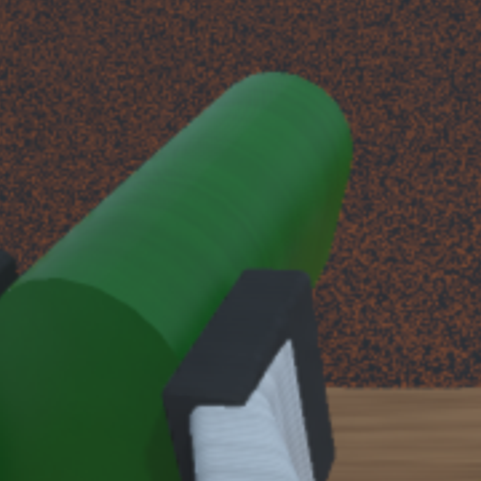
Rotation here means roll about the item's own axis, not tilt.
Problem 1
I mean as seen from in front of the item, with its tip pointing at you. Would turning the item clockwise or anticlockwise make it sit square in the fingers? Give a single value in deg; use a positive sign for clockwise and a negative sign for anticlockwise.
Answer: 18
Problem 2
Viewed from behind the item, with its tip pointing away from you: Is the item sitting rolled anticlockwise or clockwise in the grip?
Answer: clockwise
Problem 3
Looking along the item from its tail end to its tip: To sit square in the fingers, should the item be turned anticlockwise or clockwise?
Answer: anticlockwise
